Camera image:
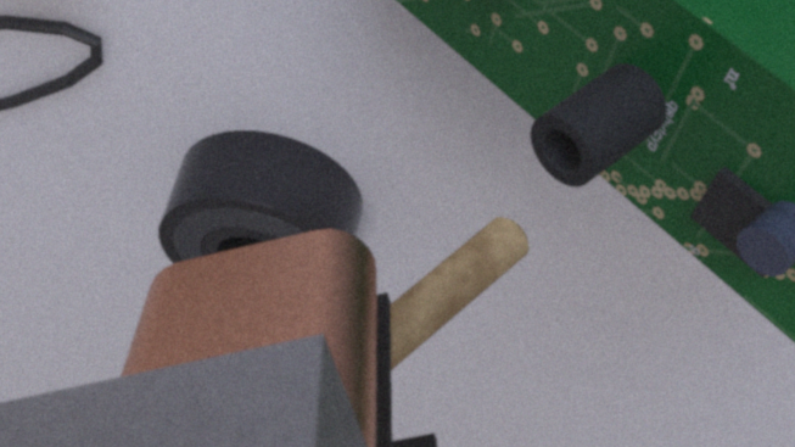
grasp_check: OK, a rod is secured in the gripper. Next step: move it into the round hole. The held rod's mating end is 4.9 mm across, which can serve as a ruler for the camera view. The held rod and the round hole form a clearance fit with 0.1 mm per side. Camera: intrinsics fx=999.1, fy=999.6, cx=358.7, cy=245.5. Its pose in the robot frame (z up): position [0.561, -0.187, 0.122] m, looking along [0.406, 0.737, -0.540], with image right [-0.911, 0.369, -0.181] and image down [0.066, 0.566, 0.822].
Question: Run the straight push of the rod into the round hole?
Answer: No. Tilt the rod's rear end 3° toward the top of the picture, pivoting on its tip. Shift the rod 4 mm toward the top of the picture and 2 mm away from the viewer. Then guide it straight in.

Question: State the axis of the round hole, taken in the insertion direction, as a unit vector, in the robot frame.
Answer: [-0.56, 0.28, -0.78]

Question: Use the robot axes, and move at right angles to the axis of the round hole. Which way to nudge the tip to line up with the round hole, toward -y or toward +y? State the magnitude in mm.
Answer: -y, 1 mm

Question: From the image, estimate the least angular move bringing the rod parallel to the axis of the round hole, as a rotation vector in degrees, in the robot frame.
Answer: [2, 2, -1]

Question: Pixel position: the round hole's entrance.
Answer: (561, 151)

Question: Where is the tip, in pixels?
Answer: (514, 233)

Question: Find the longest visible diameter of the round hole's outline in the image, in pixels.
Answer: 47 px

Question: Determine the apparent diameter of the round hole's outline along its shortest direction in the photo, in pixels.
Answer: 28 px

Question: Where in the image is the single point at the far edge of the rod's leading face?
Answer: (506, 238)

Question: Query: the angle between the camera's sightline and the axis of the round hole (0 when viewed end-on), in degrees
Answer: 54°

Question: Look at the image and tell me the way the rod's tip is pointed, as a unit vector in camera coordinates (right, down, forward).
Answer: [0.73, -0.56, 0.39]

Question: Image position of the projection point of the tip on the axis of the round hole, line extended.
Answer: (484, 207)

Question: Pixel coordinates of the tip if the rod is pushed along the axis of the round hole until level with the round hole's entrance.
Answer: (591, 176)

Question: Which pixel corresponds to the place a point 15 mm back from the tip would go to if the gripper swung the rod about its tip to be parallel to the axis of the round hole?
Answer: (406, 314)
